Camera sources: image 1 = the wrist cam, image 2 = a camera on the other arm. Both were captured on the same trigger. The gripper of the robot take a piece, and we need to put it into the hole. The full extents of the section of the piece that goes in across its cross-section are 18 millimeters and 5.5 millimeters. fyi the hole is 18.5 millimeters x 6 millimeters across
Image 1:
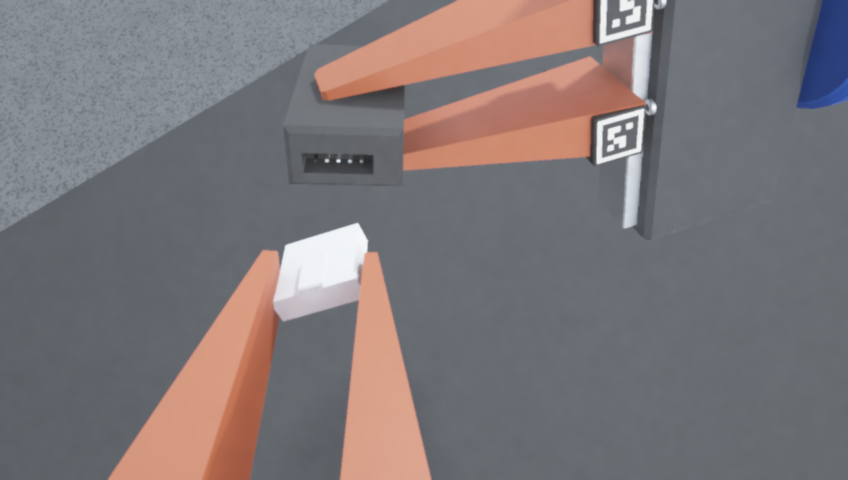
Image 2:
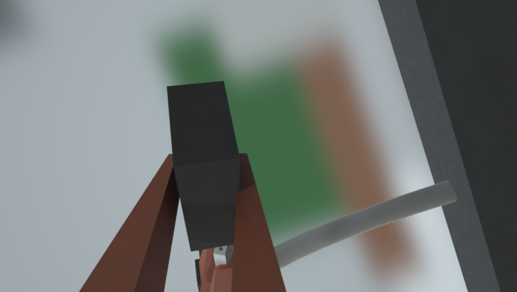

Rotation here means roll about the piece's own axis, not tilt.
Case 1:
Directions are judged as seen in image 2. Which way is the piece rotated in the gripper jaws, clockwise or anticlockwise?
clockwise
